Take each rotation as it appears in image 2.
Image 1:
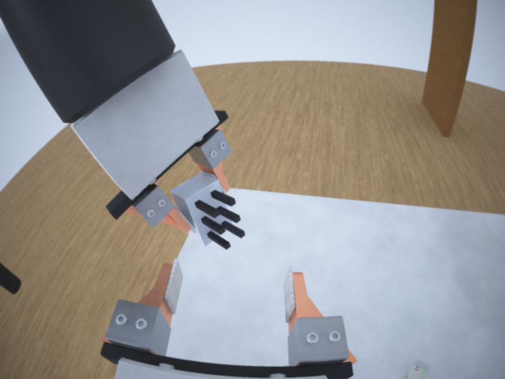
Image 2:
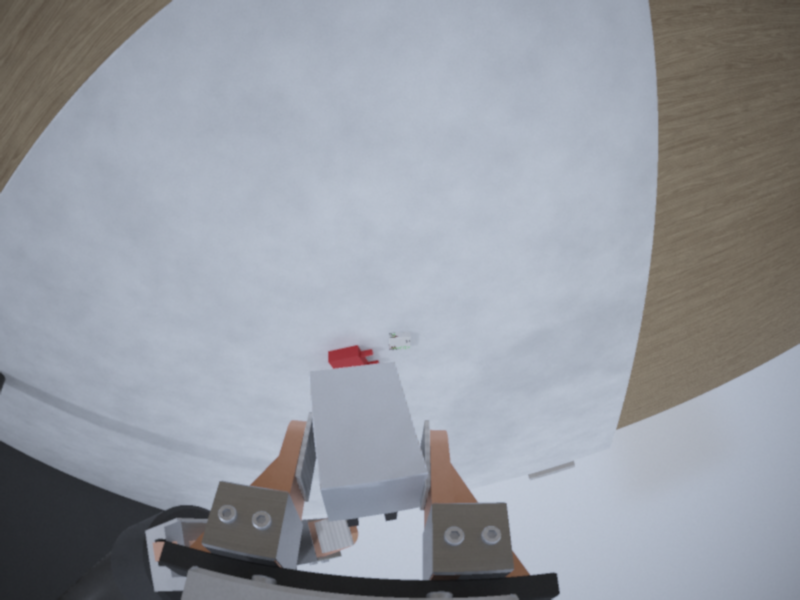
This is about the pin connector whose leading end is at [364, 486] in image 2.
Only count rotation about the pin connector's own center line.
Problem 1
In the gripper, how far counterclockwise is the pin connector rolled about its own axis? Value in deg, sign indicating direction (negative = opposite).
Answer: 14.3
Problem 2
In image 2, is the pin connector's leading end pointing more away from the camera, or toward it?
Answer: Away
